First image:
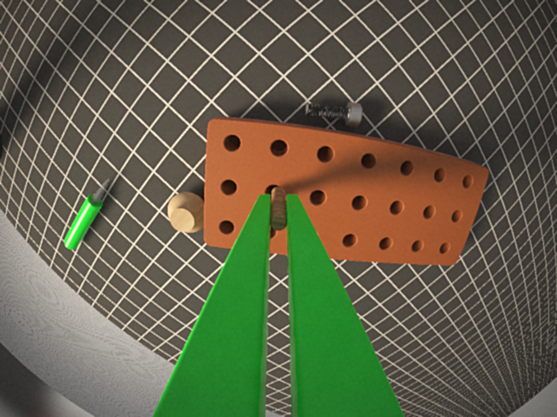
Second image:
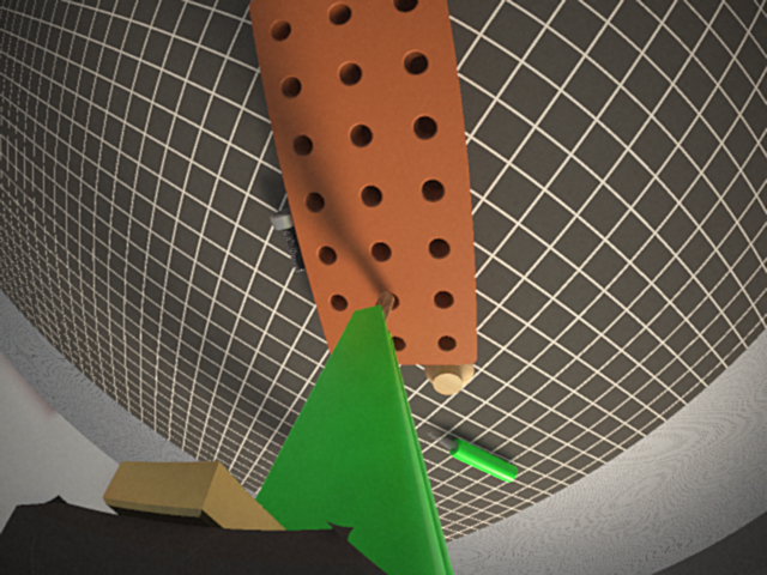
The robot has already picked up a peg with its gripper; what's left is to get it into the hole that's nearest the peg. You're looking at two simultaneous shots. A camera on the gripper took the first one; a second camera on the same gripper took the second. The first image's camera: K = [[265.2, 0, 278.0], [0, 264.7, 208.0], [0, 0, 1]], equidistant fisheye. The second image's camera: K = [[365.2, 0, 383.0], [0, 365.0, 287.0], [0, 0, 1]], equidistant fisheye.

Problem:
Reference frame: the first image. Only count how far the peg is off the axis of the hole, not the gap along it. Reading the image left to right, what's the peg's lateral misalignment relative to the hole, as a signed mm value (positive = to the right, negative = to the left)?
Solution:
+2.8 mm
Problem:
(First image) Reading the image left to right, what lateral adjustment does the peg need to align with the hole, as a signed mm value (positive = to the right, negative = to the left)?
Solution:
-2.8 mm
